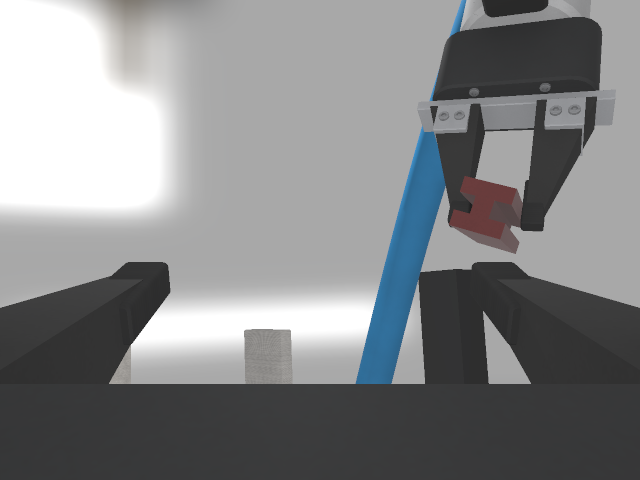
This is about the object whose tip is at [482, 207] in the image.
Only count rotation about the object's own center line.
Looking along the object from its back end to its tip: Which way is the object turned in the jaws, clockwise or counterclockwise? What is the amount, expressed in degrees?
Counterclockwise, 13°
